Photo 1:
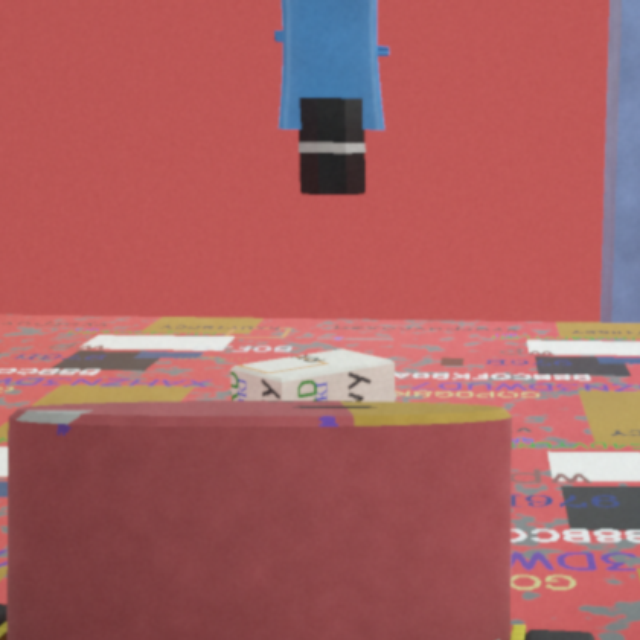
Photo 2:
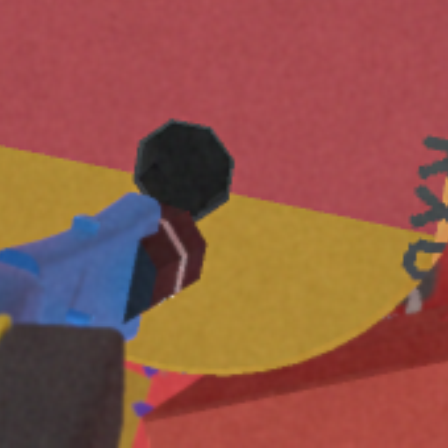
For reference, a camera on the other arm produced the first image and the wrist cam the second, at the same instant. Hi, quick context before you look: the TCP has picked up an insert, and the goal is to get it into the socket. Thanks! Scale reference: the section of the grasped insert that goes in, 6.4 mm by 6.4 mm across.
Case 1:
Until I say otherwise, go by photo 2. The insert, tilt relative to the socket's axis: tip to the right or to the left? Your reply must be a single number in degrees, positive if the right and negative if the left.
10
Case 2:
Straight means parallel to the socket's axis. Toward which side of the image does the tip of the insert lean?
Right
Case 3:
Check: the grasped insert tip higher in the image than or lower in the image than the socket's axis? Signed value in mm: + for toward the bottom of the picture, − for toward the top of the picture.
0.4
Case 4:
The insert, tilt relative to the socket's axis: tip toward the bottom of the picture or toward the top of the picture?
Down
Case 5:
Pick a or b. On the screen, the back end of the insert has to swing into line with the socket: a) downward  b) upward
a
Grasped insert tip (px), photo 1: [333, 193]
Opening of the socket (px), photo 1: [334, 407]
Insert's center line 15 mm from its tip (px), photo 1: [330, 38]
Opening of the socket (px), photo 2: [183, 170]
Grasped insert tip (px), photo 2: [164, 248]
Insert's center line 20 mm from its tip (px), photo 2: [41, 312]
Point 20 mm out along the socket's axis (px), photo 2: [122, 236]
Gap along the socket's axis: 21.1 mm
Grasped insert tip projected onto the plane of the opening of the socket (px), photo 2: [224, 176]
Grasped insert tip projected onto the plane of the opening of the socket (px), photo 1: [332, 406]
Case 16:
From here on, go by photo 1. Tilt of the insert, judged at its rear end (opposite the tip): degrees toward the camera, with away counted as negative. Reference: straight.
10°
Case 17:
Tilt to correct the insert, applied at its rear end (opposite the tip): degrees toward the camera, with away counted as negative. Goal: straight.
-10°
